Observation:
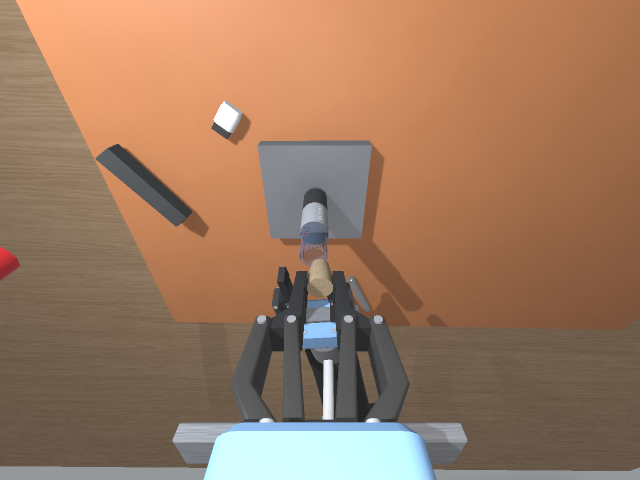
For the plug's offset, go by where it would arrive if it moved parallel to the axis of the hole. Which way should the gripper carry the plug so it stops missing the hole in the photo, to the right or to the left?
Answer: It should carry it to the left.
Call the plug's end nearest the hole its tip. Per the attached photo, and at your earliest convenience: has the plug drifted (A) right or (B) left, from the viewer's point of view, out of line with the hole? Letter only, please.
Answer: A
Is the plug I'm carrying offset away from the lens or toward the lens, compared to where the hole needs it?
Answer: It's offset toward the lens.
